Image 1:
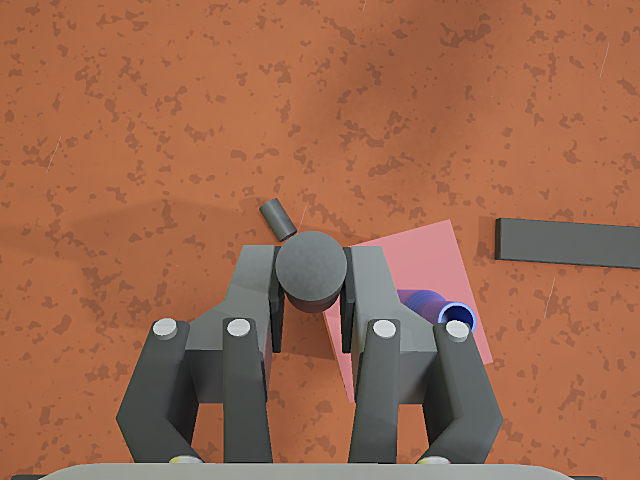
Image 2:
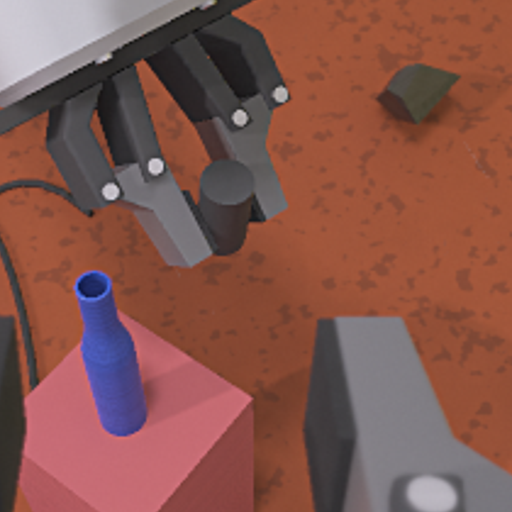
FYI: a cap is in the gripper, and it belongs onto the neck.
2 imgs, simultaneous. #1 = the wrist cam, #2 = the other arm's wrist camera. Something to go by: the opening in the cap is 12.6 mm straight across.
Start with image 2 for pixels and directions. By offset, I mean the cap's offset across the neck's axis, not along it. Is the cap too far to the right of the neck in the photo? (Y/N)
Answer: Y

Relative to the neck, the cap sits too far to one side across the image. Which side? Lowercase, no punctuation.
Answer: right

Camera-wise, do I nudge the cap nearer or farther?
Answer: nearer

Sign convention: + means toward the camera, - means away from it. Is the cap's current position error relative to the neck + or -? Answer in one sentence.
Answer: The error is -.

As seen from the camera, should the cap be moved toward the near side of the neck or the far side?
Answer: near

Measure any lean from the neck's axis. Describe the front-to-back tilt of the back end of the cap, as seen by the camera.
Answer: Leaning toward the camera

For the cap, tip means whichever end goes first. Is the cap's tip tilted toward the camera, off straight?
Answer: No.

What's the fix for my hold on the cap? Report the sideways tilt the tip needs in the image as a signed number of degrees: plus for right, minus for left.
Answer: 5°
